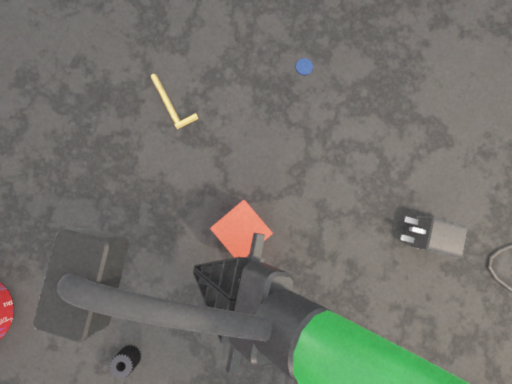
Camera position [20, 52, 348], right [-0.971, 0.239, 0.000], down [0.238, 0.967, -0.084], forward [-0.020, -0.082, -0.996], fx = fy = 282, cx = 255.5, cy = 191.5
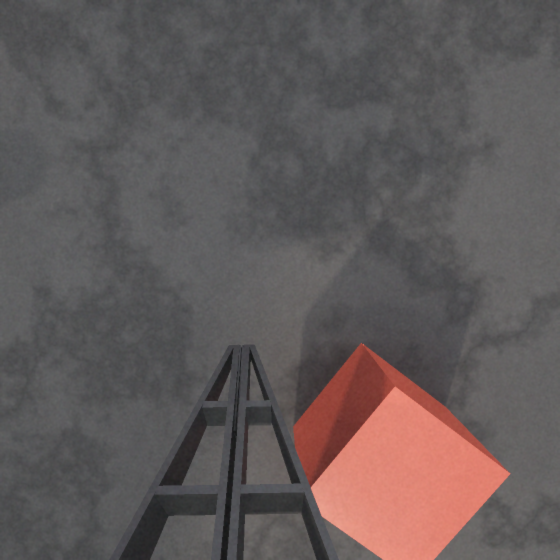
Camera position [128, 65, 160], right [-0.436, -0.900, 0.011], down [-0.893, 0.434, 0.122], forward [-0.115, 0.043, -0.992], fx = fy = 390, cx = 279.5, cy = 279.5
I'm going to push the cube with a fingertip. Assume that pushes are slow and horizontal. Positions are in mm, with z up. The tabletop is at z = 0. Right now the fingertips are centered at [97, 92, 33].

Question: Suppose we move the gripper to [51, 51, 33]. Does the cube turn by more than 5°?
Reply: Yes

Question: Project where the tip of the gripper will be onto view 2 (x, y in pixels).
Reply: [410, 416]

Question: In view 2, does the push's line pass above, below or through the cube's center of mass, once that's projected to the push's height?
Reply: Above it
